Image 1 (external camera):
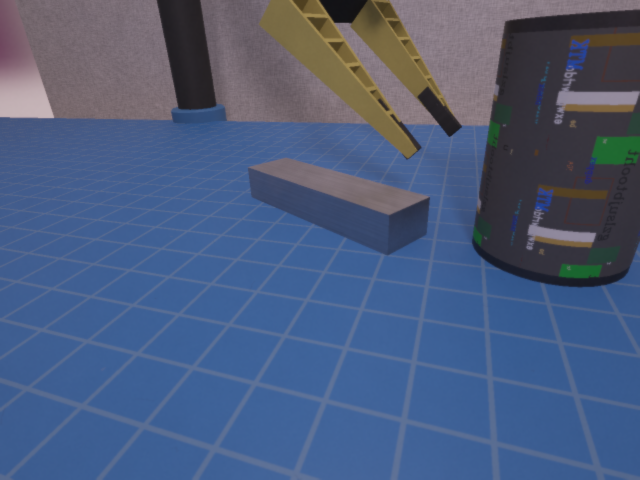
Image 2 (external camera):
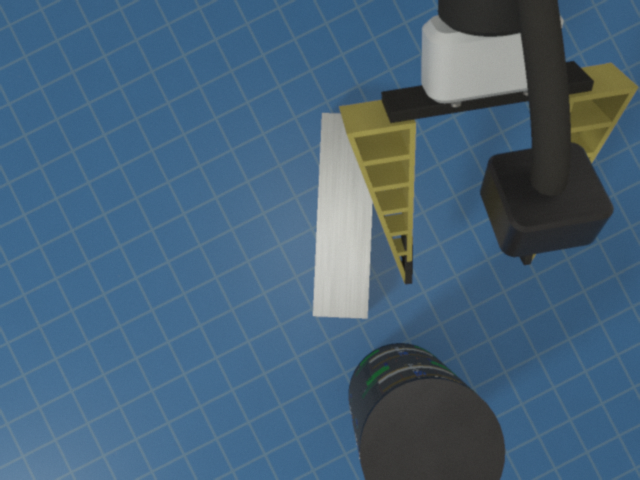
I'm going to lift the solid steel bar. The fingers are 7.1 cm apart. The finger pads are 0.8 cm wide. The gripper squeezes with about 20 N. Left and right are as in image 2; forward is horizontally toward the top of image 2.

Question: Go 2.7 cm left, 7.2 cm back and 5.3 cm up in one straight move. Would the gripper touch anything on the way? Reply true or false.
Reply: true
